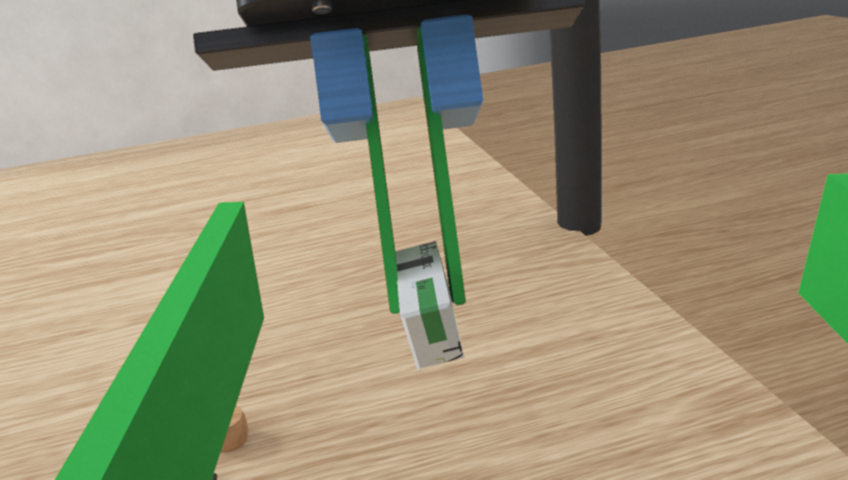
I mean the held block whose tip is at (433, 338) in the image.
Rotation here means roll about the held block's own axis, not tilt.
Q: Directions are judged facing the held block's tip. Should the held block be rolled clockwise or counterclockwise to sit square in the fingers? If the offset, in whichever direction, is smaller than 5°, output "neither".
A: Clockwise
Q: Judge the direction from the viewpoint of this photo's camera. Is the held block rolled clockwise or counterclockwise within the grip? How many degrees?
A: 8° counterclockwise
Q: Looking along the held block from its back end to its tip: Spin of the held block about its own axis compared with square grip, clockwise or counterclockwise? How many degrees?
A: 8° clockwise
